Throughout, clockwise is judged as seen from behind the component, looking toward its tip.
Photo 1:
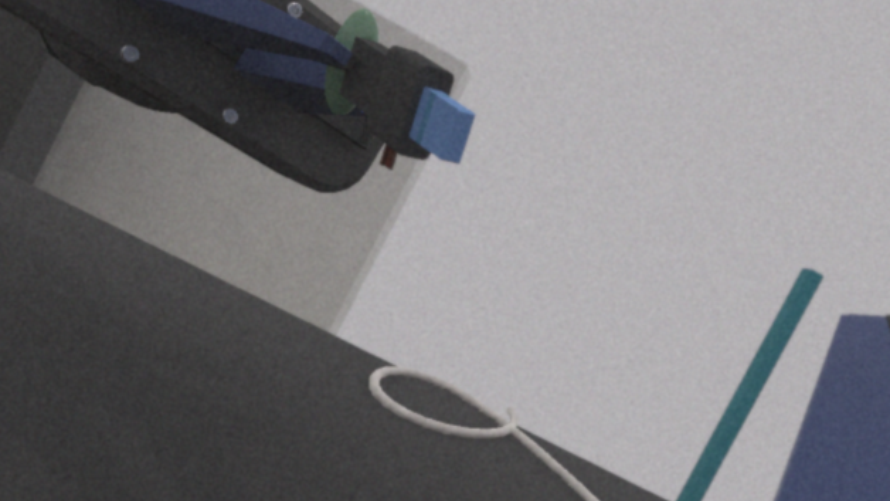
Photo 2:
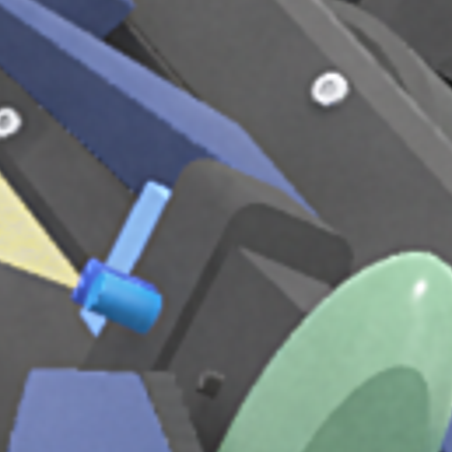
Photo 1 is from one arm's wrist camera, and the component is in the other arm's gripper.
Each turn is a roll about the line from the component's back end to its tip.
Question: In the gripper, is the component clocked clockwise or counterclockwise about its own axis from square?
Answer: Clockwise
